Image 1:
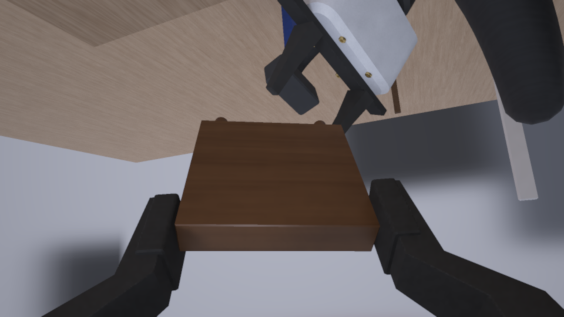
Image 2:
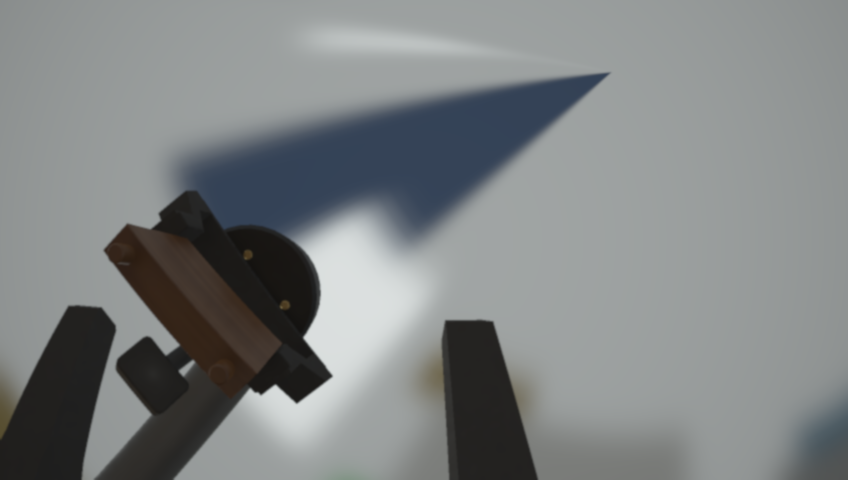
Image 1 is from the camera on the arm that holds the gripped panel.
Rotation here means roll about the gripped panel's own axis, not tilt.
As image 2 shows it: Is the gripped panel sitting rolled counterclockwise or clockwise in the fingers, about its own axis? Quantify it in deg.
Counterclockwise, 7 degrees
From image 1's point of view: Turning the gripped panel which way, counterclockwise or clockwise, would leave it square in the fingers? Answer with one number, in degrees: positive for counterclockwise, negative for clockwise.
7
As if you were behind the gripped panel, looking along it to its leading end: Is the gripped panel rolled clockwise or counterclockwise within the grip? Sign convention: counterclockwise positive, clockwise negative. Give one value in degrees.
-7
